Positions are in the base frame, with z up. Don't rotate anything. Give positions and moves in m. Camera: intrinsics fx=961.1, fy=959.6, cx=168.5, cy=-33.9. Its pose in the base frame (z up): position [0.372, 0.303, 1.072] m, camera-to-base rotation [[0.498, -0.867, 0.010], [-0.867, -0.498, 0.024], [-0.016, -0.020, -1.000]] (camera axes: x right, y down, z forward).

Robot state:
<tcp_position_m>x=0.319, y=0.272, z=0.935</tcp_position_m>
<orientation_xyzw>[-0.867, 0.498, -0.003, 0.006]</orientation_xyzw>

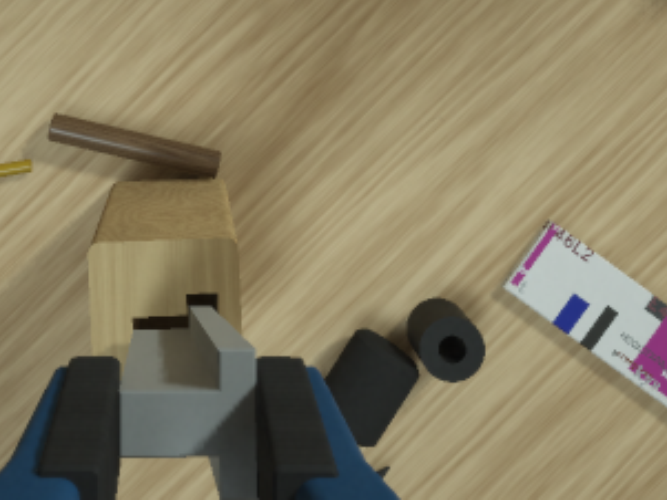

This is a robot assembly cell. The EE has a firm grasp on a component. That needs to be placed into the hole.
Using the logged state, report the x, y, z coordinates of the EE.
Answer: x=0.319, y=0.272, z=0.935
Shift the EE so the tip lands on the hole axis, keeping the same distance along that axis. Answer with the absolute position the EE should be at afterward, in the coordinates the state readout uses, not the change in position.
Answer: x=0.320, y=0.271, z=0.935
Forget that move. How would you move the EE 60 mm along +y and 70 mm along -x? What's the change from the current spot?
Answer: x=-0.070, y=0.060, z=0.000
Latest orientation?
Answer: [-0.867, 0.498, -0.003, 0.006]
